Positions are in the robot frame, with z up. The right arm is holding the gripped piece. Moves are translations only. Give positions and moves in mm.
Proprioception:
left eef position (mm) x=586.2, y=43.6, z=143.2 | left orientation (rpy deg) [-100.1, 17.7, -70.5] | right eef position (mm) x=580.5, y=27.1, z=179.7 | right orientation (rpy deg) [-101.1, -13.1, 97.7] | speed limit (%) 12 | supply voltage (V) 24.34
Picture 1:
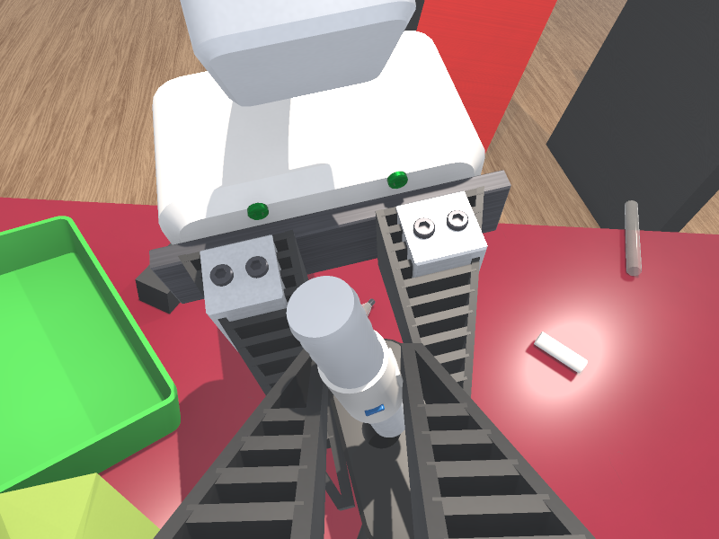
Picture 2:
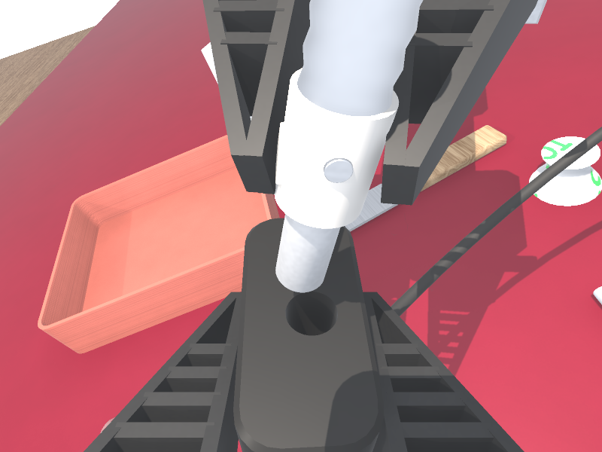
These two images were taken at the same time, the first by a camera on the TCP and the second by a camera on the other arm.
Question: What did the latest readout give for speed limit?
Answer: 12%
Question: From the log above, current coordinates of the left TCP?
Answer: x=586.2, y=43.6, z=143.2
